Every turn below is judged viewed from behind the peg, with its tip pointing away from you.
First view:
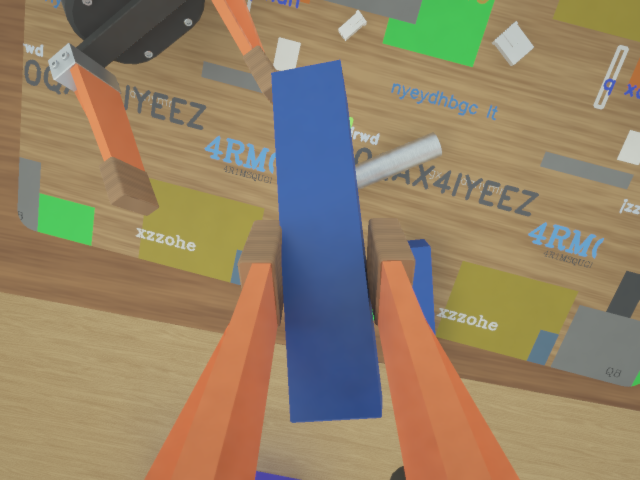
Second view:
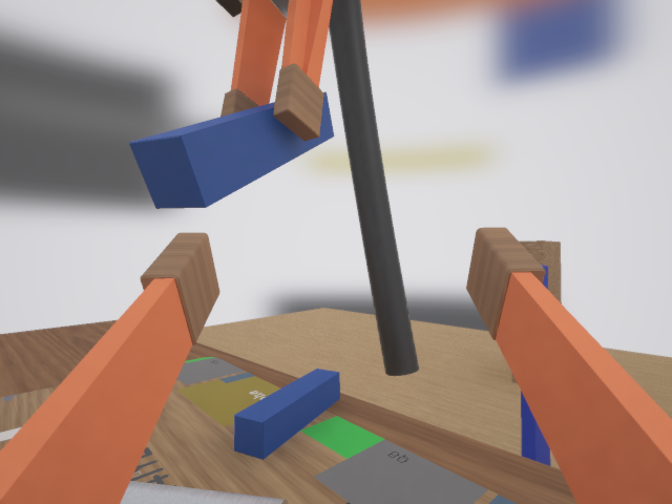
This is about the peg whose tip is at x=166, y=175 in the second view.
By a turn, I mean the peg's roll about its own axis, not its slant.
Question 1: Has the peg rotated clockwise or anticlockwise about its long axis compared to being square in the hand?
anticlockwise
